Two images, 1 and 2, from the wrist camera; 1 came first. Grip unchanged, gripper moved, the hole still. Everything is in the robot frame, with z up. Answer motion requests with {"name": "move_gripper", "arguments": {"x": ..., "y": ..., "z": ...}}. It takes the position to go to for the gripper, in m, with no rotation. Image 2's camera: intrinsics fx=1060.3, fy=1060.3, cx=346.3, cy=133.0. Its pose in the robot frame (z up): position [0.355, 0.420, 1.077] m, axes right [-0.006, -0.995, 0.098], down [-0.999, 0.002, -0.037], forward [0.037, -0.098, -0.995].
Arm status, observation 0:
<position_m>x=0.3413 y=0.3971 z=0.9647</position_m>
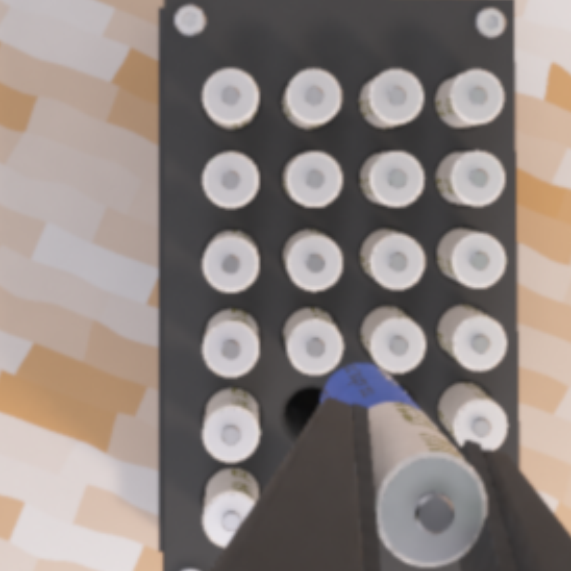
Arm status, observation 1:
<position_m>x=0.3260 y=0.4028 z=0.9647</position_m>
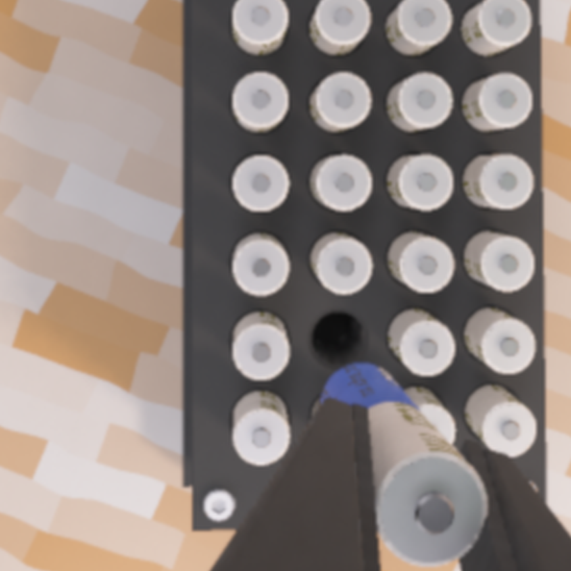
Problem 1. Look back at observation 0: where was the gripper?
x=0.3413 y=0.3971 z=0.9647
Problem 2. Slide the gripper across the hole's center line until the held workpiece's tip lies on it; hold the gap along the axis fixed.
{"name": "move_gripper", "arguments": {"x": 0.3225, "y": 0.3987, "z": 0.9647}}
